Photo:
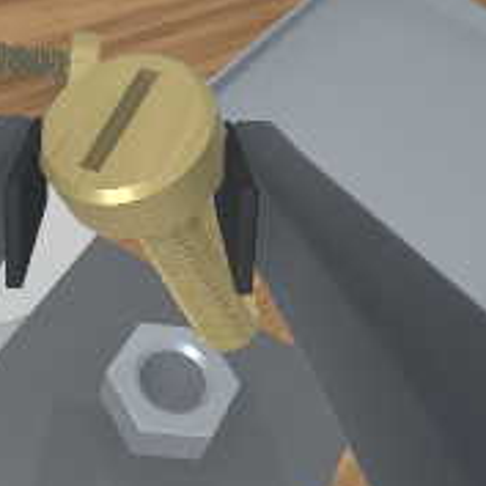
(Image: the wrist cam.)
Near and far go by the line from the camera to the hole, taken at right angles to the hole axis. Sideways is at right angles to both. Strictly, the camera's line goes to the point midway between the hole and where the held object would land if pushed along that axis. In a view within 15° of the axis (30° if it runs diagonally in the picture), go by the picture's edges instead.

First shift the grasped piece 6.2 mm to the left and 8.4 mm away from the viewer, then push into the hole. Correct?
No. That move goes the wrong way. Tilt the grasped piece's tail end 21 degrees to the right and 19 degrees away from the viewer, pivoting on its bottom. Move the grasped piece 6.2 mm to the left and 8.4 mm toward the viewer. Then push it straight in.
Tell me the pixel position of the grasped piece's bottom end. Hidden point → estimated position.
(226, 320)
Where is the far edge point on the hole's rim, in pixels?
(185, 350)
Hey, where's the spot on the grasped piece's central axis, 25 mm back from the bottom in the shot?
(200, 271)
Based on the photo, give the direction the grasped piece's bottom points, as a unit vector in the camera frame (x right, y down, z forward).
[0.32, 0.59, 0.75]
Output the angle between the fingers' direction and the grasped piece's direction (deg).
56 degrees
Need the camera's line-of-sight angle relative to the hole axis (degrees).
32 degrees
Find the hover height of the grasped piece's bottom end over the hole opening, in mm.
17.8 mm
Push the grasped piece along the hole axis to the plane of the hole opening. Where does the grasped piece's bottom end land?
(209, 360)
